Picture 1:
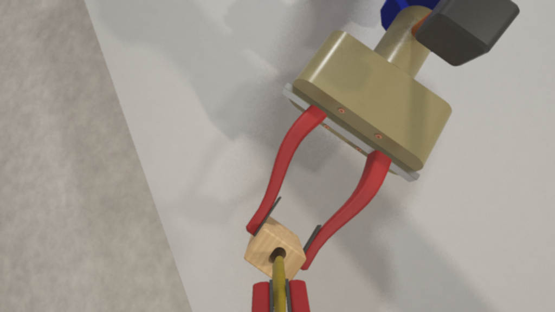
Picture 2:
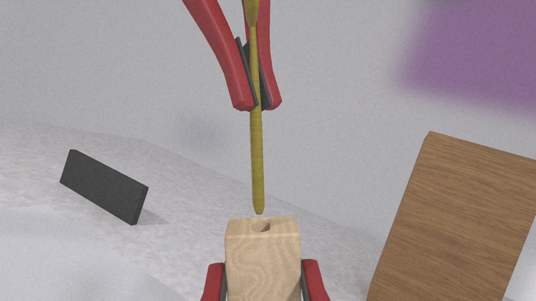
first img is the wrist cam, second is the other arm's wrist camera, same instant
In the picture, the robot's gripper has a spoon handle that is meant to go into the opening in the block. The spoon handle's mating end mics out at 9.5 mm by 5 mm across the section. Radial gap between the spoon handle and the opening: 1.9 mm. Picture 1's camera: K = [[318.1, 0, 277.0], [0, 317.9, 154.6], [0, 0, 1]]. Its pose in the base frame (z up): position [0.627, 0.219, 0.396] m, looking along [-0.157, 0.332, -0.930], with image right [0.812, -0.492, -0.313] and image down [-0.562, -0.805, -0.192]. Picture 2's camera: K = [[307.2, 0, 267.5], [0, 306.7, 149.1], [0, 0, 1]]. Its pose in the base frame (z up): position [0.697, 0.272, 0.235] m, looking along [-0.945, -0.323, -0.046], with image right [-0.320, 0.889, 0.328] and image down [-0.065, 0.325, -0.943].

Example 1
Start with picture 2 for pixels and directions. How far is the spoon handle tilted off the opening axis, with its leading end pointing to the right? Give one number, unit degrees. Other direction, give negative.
0

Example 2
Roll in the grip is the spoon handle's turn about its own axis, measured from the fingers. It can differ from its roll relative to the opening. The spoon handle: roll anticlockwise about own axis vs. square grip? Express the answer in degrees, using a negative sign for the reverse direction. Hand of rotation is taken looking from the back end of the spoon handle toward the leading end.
-28

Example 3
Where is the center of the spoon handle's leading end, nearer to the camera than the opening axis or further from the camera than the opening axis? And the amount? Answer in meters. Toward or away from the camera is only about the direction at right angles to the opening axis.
Further, 0.0008 m

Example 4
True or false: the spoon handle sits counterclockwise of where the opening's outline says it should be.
True.
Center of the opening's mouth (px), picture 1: (277, 256)
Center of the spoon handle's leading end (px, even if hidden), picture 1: (277, 261)
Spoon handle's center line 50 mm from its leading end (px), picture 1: (279, 293)
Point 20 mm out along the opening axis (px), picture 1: (277, 266)
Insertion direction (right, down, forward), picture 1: [-0.01, 0.04, 1.00]
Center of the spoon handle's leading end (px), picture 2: (258, 212)
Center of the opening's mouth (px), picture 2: (260, 226)
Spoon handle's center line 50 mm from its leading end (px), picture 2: (255, 106)
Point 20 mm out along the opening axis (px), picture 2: (259, 185)
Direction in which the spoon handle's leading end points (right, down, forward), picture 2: [0.03, 0.99, 0.12]
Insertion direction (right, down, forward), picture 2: [0.03, 0.99, 0.12]
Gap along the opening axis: 0.0066 m
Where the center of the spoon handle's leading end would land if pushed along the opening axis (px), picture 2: (259, 226)
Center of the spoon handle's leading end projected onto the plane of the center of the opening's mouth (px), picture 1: (277, 258)

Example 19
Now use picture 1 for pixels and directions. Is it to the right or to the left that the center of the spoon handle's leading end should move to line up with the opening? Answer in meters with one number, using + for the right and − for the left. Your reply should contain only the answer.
-0.0002
